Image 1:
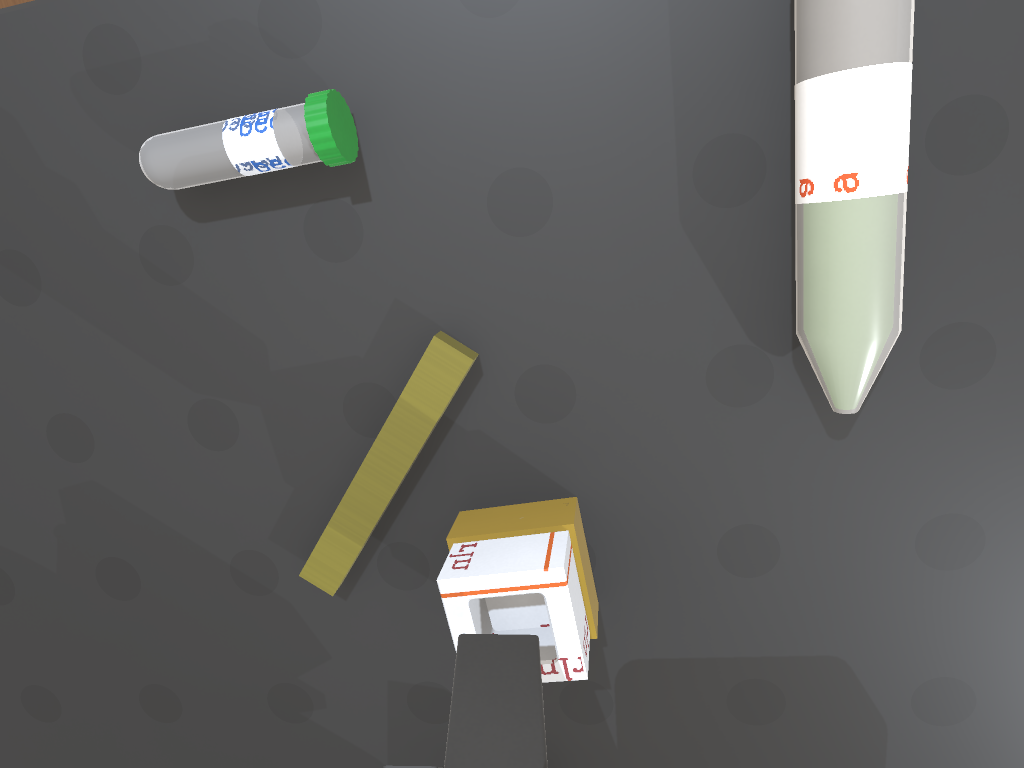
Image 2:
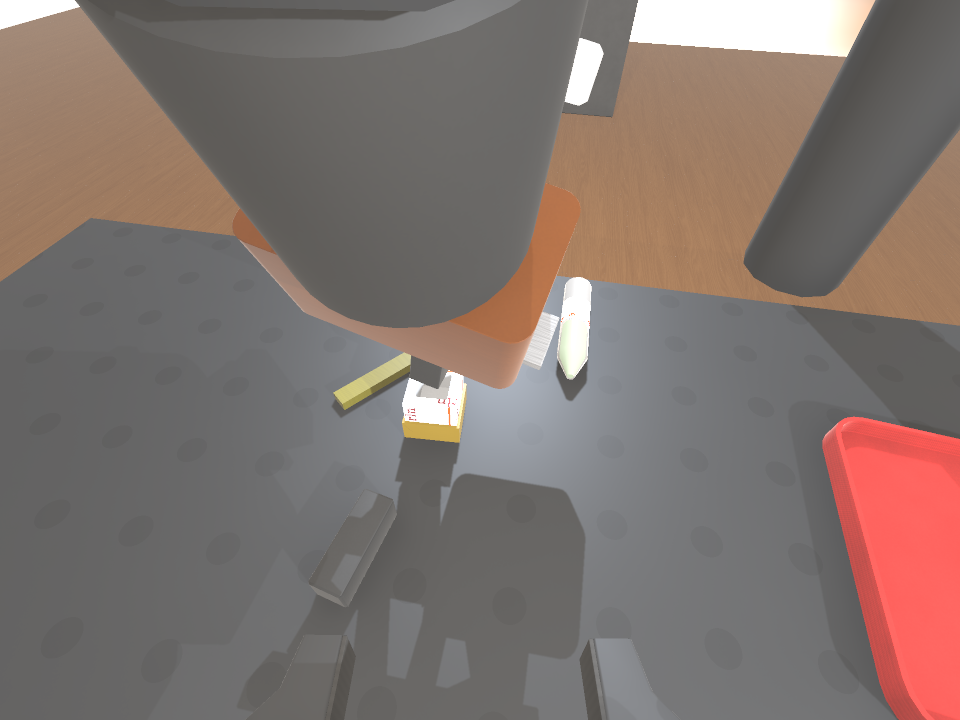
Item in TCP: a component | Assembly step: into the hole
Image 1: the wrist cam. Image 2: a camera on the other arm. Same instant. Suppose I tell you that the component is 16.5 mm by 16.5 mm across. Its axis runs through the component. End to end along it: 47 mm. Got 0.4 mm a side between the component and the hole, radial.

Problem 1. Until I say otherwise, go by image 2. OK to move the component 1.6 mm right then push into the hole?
No. Swing the component's rear end 7° left and 6° away from the camera, pivoting on its tip. Roll it 14° counterclockwise, as seen from its rear end. Then make that move, and slide it straight in.
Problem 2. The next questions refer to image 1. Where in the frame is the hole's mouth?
(512, 631)
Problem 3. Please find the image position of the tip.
(498, 663)
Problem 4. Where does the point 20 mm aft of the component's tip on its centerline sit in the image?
(496, 745)
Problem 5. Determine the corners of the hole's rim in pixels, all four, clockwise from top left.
(466, 601), (542, 593), (557, 661), (483, 666)
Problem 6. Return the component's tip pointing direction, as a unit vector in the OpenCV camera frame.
[-0.01, -0.31, 0.95]
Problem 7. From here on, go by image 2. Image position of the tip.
(429, 373)
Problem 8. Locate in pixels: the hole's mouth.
(433, 384)
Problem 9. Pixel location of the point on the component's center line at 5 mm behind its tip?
(430, 367)
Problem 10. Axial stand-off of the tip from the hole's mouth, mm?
10.0 mm
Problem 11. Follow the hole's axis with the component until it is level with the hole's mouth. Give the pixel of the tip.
(430, 384)
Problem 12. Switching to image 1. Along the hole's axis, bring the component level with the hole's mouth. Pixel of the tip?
(505, 632)
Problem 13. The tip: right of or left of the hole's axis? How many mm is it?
left, 1.3 mm
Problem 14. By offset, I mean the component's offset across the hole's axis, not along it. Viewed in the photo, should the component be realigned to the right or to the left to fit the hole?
Right
